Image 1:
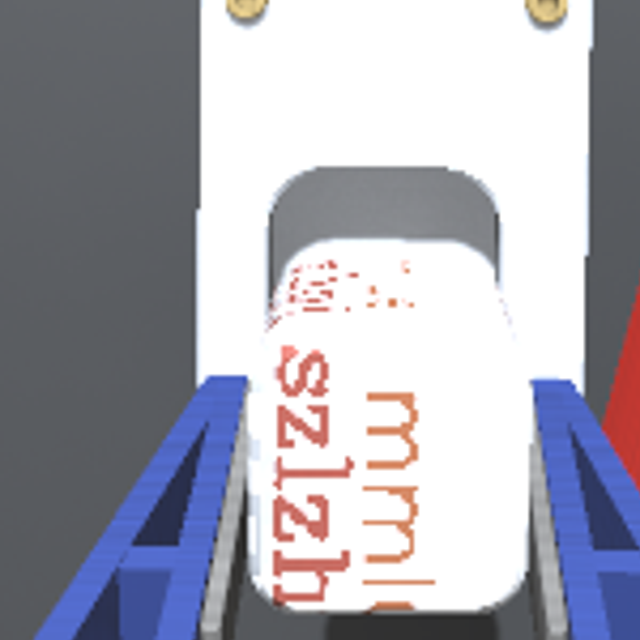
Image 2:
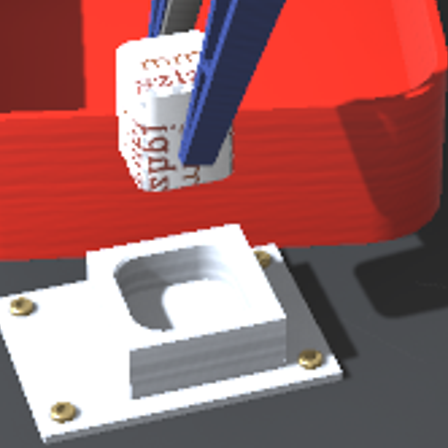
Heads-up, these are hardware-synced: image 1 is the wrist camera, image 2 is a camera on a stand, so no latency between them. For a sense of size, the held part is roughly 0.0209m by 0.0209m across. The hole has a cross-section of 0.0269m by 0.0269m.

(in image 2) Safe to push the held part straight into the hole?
Yes. It's lined up and straight, so guide it straight in.
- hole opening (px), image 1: (383,288)
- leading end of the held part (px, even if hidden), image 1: (386,372)
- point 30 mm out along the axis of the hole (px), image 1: (383,372)
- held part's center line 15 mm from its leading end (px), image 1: (388,431)
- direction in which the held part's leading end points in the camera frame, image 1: [-0.04, -0.04, 1.00]
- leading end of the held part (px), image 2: (176,160)
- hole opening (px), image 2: (185,284)
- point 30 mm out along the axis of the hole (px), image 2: (183,175)
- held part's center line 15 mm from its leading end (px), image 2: (174,102)
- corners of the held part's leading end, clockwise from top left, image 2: (120,143), (206,127), (233,177), (144,194)
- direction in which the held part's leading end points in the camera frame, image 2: [-0.05, 0.81, 0.59]
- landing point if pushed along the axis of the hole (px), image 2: (178,285)
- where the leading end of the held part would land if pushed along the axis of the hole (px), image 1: (386,277)
